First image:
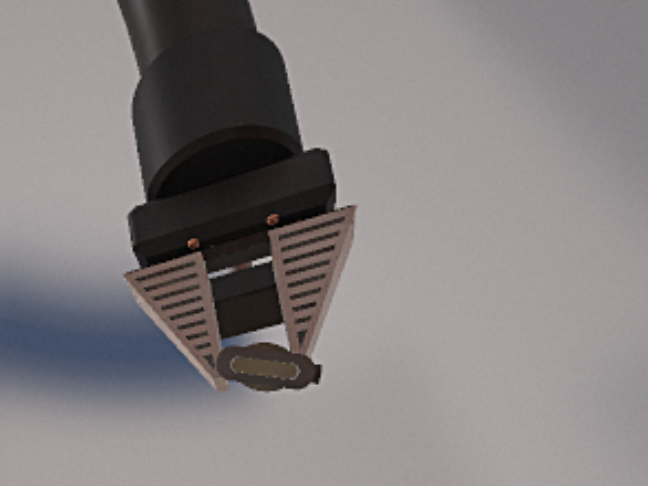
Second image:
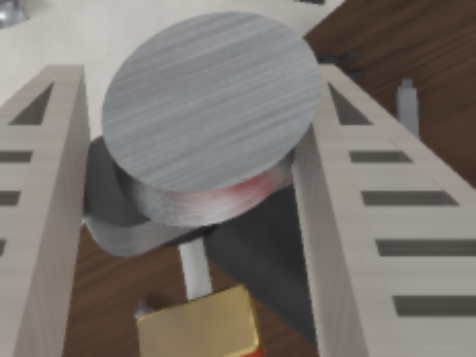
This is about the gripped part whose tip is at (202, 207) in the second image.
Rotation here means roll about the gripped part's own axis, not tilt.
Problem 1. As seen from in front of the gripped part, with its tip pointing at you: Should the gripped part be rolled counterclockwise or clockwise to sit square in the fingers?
Counterclockwise
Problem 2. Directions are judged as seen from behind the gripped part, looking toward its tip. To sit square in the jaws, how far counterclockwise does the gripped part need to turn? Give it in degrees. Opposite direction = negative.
-21
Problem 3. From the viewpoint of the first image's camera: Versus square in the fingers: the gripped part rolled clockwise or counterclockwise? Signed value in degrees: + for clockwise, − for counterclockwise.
21
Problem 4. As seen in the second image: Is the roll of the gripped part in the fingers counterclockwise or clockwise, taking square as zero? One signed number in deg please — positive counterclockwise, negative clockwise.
21
